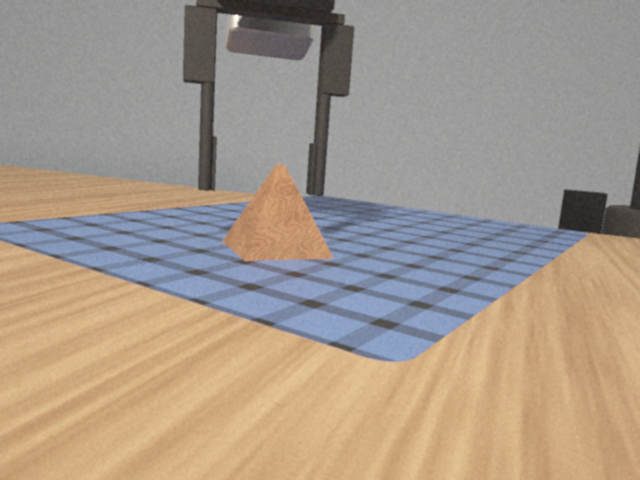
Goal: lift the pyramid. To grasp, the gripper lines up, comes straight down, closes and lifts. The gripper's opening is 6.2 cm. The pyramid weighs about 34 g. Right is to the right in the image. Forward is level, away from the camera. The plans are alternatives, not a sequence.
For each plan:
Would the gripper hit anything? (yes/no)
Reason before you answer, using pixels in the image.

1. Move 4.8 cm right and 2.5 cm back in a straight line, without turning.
Path of the gripper's tip: (262, 192) to (335, 201)
Height above the table: 3.2 cm to 3.2 cm
After 3.1 cm, a finger hits the pyramid at (254, 195).
Answer: yes

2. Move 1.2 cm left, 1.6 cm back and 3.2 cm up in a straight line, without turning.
Path of the gripper's tip: (262, 192) to (242, 141)
Height above the table: 3.2 cm to 6.4 cm
Nothing is in the way.
Answer: no

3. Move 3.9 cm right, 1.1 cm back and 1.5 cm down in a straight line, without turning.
Path of the gripper's tip: (262, 192) to (318, 221)
Height above the table: 3.2 cm to 1.7 cm
After 2.7 cm, a finger hits the pyramid at (250, 208).
Answer: yes
